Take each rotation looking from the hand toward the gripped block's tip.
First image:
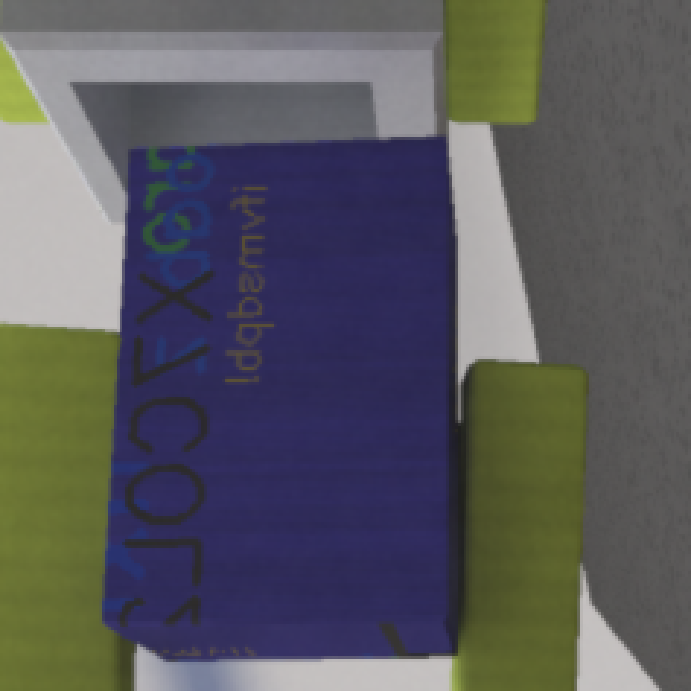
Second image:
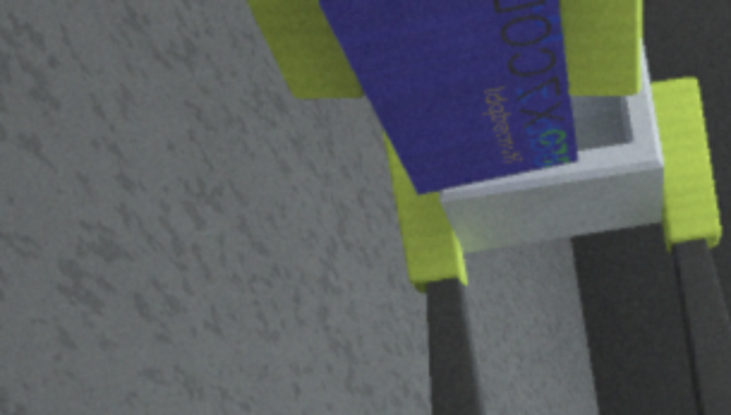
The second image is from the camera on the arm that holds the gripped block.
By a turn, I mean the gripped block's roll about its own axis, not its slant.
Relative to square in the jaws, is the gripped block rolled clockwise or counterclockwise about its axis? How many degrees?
Counterclockwise, 11°
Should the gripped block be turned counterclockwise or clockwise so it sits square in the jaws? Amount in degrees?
Clockwise, 11°
